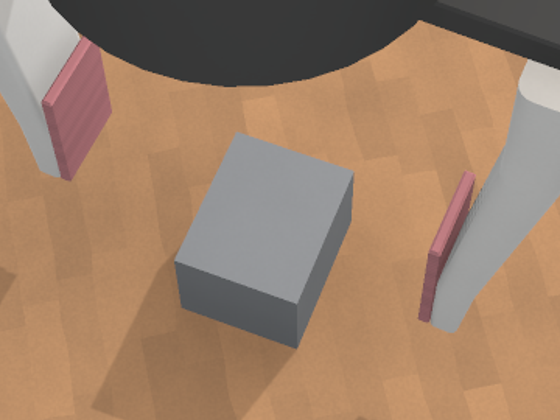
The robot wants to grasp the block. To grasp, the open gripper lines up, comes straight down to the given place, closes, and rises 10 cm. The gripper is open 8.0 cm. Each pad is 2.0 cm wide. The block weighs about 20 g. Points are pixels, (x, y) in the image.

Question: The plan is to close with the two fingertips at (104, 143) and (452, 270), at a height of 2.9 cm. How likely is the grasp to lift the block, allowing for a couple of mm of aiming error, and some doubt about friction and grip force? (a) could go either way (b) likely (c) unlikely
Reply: c
